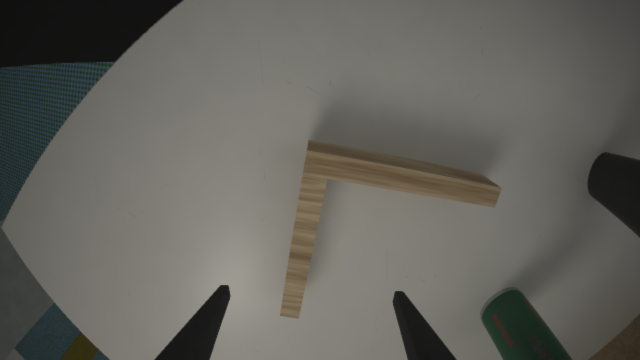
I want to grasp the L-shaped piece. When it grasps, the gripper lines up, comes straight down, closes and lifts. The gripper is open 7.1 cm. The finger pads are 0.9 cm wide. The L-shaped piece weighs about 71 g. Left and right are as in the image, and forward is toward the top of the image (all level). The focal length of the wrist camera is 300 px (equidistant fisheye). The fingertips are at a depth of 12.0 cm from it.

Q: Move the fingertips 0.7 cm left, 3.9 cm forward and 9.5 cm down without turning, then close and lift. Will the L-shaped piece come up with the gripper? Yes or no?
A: No

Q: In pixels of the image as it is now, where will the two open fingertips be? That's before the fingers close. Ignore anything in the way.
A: [250, 150] and [356, 153]

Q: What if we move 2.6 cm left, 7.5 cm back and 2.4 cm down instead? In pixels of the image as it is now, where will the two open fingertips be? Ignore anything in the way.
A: [221, 350] and [329, 358]

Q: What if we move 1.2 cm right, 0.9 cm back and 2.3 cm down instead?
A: [266, 277] and [404, 279]

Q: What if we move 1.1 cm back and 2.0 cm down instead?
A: [242, 282] and [383, 287]
